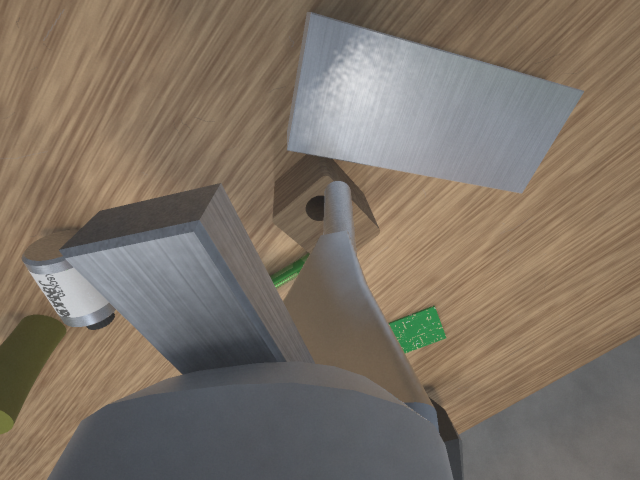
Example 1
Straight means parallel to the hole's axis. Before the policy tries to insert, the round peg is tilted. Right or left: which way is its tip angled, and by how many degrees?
Right, 7.4 degrees
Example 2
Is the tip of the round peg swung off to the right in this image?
Yes.
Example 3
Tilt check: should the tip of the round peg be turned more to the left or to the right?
left
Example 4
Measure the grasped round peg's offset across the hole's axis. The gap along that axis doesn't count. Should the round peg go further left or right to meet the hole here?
left
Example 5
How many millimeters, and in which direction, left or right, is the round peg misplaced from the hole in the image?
10.3 mm, right
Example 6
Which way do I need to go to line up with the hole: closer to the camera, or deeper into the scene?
Deeper into the scene.
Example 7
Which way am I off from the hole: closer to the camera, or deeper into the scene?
Closer to the camera.
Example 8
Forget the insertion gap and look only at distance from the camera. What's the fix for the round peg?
Move it away from the camera.
